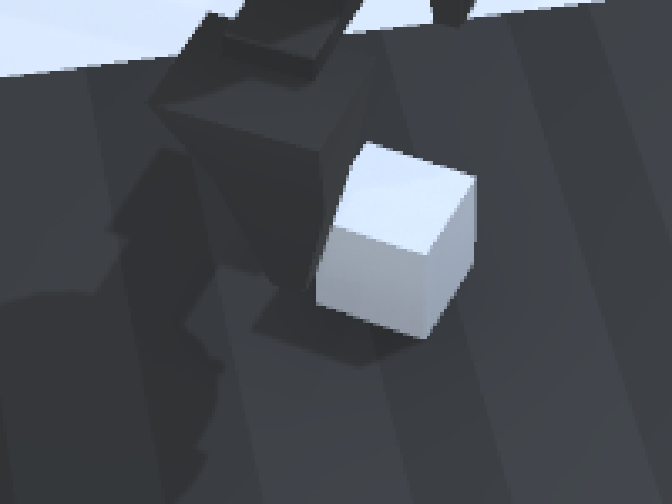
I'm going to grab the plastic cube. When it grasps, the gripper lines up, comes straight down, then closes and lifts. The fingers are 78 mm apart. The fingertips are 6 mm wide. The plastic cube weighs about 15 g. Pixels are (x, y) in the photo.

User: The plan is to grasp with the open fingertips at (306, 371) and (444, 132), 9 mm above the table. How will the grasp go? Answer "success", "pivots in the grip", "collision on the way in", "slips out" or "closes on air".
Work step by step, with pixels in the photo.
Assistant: Way in: clear.
The fingers overlap it by 17 mm from their tips.
Width at the pads: 25 mm
Once gripped, the pads press on it head-on.
Weight: about 15 g
Center of mass: (395, 240), 4 mm horizontally from the middle of where it's gripped
The pads can hold that.
Answer: success
